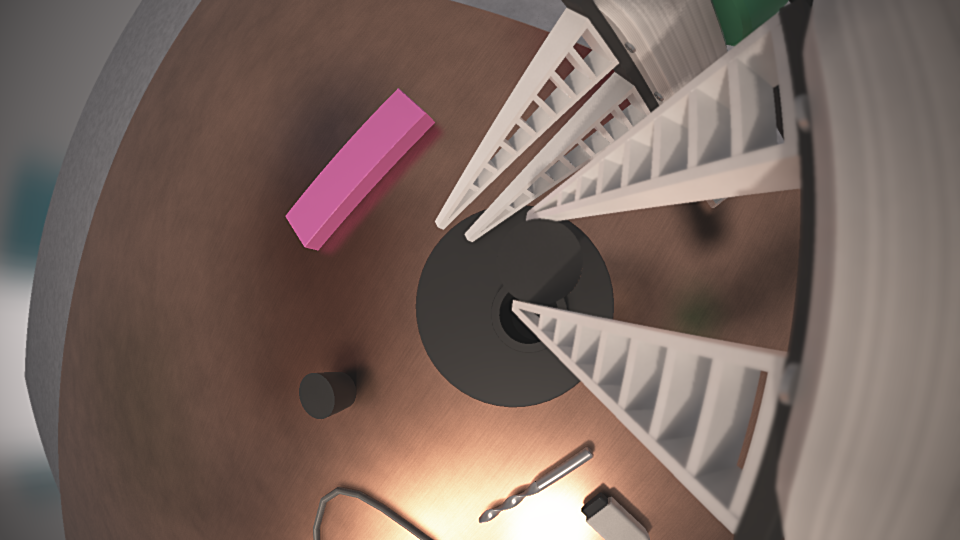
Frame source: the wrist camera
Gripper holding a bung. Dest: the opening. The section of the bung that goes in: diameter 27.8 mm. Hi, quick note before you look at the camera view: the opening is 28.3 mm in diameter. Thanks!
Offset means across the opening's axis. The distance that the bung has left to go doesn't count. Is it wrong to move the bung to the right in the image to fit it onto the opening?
Yes
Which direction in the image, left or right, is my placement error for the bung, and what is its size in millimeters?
Right, 13.7 mm
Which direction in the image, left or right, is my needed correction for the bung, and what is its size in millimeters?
Left, 13.7 mm
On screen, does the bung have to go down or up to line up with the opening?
Down
